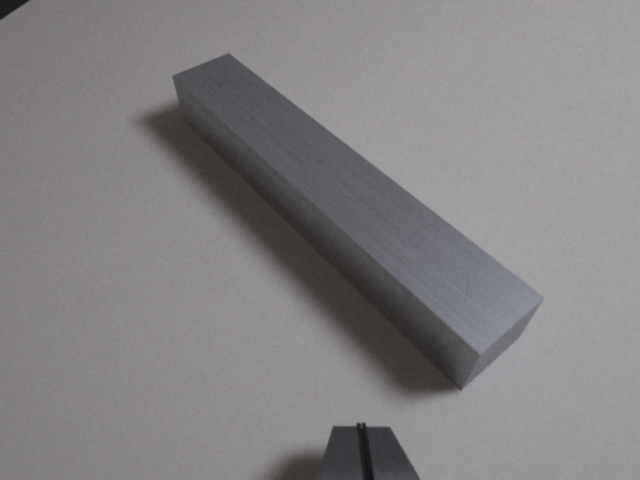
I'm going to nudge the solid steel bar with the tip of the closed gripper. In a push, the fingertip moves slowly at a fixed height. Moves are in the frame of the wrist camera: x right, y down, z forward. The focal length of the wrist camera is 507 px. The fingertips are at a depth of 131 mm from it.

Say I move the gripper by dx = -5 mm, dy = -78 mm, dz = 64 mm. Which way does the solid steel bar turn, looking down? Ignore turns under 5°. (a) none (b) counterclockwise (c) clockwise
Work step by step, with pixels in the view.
The push goes from (360, 448) to (335, 176).
In the view, it goes mostly up.
The center of mass is at (321, 188). Projected to the push's height, it's at (321, 196).
The push's line passes right of the center of mass.
Pushing up, right of the center of mass, turns it counterclockwise.
Answer: b

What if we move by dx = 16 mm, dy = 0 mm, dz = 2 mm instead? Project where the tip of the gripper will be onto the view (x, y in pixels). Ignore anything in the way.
(419, 445)
